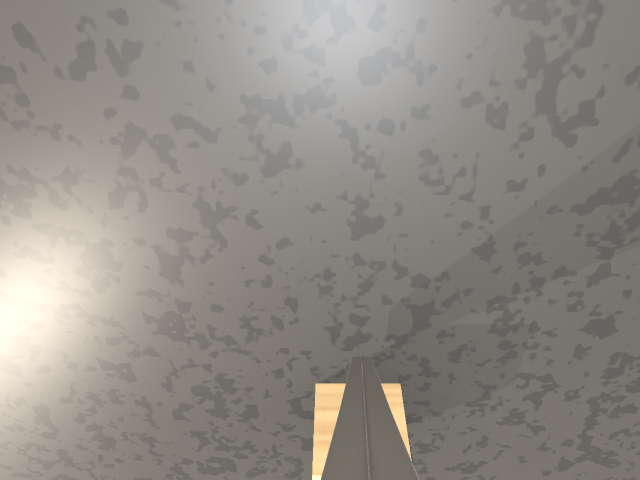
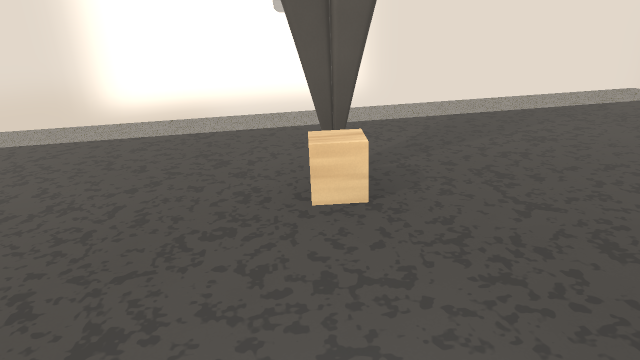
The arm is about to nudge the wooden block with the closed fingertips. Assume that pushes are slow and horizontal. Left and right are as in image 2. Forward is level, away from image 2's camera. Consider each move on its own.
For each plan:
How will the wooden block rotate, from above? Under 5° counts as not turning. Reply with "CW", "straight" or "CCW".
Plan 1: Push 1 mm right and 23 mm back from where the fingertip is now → straight
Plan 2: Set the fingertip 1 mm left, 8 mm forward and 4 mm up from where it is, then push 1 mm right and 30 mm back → straight
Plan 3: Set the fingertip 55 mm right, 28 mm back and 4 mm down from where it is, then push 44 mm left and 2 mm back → straight
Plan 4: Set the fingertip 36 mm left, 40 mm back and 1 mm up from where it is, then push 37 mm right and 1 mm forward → CCW
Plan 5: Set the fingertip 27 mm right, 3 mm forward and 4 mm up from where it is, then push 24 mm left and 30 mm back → CW
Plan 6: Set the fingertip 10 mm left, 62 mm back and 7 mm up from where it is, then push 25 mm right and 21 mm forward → CCW
